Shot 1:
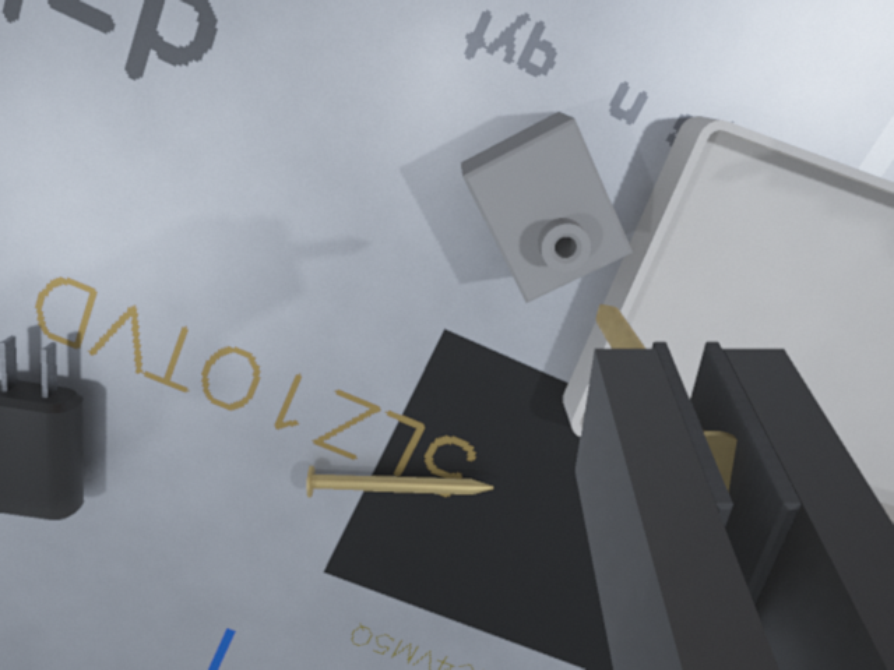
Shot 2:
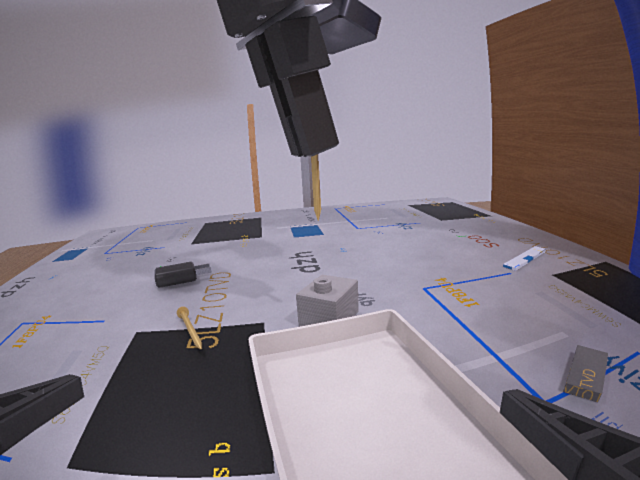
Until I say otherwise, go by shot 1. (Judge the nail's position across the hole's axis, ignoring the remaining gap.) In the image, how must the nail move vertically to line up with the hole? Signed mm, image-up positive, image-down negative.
+0.9 mm

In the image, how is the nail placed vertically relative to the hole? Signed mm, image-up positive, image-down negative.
-0.9 mm

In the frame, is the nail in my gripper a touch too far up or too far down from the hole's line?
down
